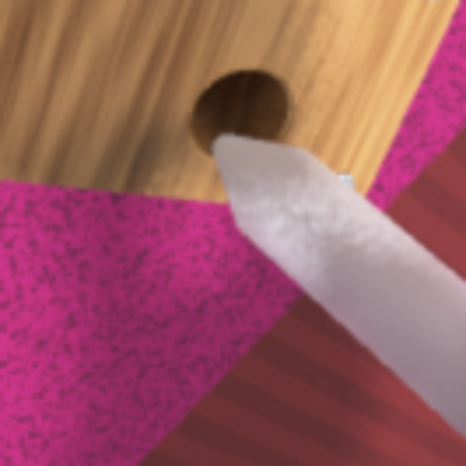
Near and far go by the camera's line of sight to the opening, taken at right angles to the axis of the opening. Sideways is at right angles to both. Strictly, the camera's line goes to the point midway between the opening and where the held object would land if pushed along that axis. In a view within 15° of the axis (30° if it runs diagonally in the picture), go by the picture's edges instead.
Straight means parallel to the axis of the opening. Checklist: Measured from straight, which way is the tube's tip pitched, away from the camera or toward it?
The tip is pitched 8° toward the camera.

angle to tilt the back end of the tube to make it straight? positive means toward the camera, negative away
+8°

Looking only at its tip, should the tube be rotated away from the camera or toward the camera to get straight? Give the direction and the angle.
Away from the camera, 8°

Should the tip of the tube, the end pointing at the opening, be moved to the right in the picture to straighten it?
Yes

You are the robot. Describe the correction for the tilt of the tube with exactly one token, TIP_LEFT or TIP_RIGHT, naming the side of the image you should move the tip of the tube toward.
TIP_RIGHT

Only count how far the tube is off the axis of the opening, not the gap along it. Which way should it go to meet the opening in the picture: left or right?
Right

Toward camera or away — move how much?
2.3 mm away from the camera.

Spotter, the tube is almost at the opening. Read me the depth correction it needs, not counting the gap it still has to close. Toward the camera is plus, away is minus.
-2.3 mm

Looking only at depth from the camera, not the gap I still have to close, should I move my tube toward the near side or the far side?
Toward the far side.
